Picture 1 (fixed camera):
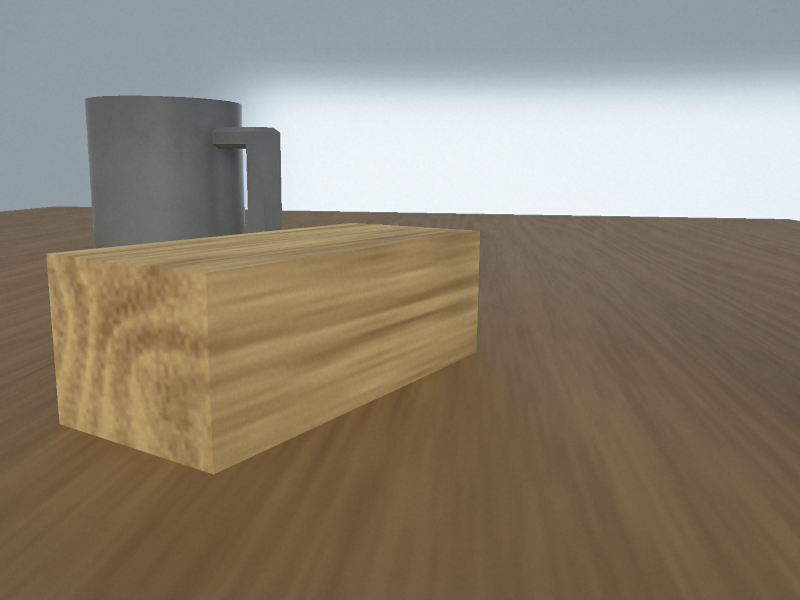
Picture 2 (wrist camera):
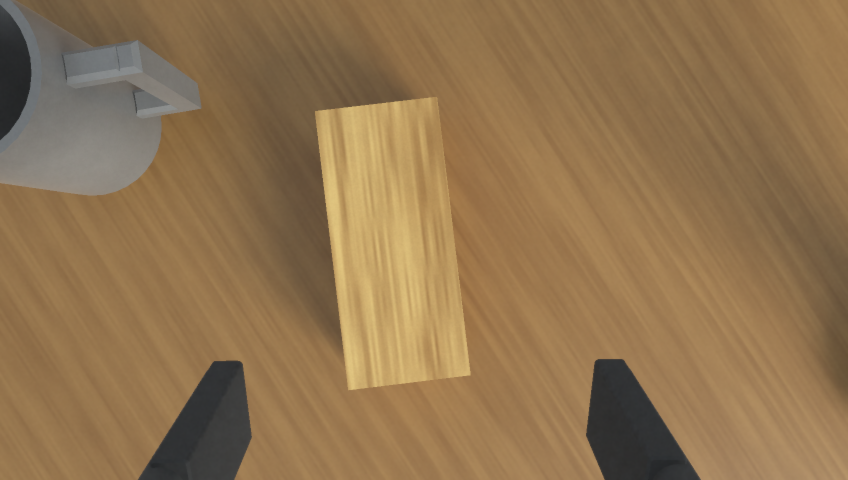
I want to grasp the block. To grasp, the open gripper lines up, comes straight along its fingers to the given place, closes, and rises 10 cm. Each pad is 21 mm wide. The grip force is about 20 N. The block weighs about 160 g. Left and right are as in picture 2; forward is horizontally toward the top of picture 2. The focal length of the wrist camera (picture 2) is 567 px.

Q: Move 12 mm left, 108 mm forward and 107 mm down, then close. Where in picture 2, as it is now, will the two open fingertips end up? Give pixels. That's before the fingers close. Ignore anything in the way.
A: (293, 88) and (489, 88)

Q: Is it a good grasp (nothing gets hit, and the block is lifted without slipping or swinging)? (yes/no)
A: yes

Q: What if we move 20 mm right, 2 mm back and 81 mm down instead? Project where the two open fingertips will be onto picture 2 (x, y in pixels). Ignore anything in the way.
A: (359, 348) and (578, 347)

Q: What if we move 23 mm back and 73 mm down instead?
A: (305, 407) and (532, 406)

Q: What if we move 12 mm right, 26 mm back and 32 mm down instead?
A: (317, 455) and (597, 453)

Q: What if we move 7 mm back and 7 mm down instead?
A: (256, 418) and (581, 416)
